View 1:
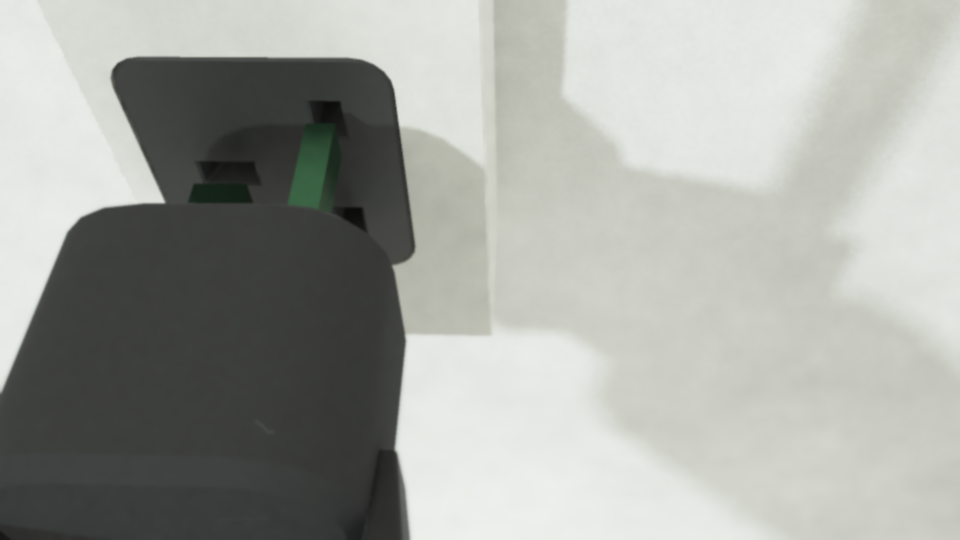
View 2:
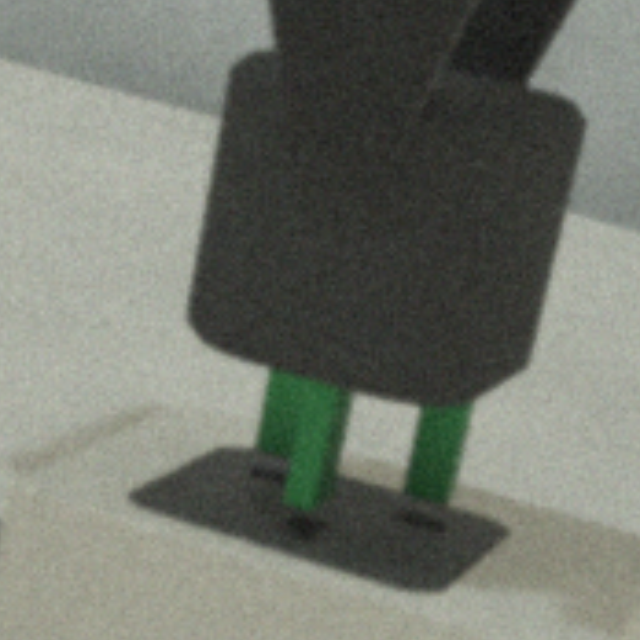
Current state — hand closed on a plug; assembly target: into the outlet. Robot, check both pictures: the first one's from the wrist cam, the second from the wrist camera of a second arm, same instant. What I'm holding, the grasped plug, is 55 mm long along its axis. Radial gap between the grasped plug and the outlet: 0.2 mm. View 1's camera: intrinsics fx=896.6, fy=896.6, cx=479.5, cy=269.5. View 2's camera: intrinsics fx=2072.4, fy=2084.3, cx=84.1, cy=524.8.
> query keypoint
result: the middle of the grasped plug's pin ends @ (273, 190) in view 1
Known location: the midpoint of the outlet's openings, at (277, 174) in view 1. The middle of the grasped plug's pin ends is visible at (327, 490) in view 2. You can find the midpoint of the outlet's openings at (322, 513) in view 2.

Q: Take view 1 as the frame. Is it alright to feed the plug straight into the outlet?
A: Yes. It's lined up and straight, so push it straight in.
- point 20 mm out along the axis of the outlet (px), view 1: (251, 279)
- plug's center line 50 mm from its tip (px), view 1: (197, 510)
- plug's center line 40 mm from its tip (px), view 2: (389, 196)
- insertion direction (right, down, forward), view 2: [-0.15, 0.93, 0.34]
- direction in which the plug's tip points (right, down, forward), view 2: [-0.16, 0.93, 0.33]
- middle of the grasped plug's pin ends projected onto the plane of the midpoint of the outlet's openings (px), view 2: (323, 514)
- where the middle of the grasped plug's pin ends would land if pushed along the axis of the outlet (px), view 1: (277, 174)
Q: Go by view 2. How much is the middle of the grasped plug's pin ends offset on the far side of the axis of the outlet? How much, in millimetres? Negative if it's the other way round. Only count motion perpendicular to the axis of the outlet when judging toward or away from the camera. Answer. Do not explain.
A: 0.0
